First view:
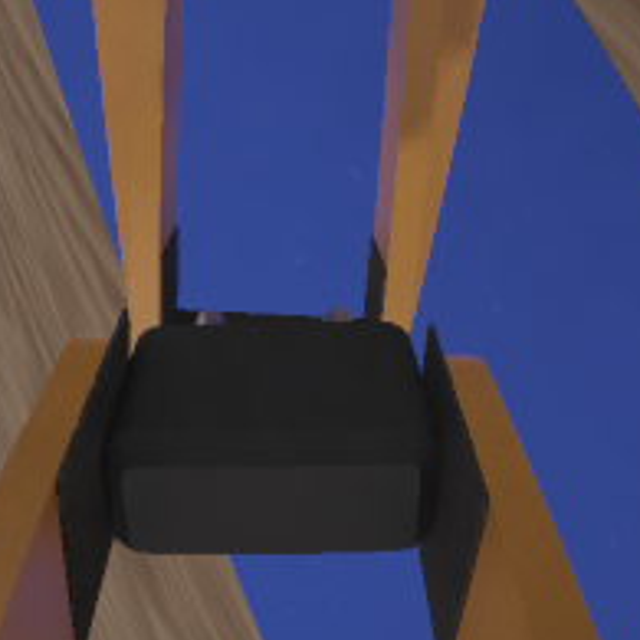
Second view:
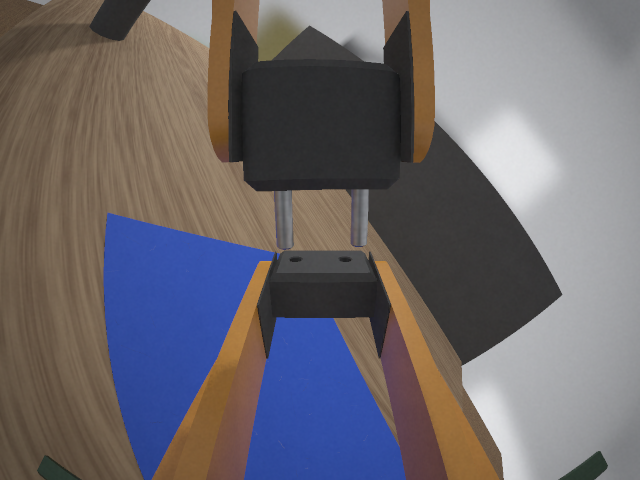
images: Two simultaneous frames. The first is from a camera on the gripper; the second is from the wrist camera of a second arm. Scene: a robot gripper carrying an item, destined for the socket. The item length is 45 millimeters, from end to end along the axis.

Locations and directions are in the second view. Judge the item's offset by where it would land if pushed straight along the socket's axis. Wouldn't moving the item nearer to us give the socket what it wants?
No
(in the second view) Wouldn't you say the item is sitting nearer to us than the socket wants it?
Yes
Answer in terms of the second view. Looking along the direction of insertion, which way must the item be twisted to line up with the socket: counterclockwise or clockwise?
clockwise
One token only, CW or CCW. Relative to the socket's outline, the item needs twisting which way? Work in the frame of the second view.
CW
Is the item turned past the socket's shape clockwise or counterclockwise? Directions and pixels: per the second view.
counterclockwise
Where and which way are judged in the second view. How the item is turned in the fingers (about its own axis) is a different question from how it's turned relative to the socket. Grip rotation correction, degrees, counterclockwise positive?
-4°
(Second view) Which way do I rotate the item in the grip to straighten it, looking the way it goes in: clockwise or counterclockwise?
clockwise
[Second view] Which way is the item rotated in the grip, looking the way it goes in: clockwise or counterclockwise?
counterclockwise
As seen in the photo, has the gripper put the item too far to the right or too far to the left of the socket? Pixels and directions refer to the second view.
It has put it too far to the right.
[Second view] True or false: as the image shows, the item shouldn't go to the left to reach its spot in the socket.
False
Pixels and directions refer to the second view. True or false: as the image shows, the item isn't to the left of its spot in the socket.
True
